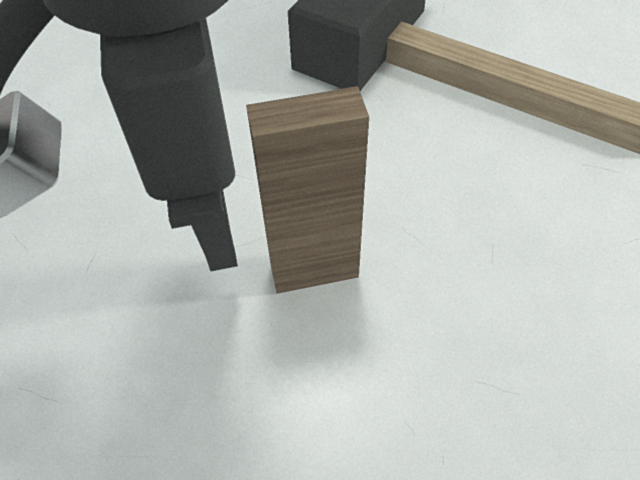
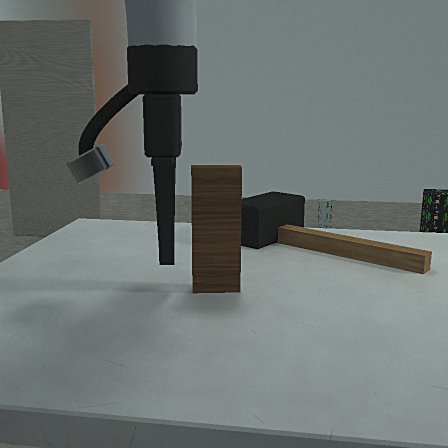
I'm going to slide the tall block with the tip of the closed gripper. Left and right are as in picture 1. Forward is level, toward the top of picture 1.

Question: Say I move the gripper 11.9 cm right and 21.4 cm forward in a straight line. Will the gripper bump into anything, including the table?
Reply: Yes
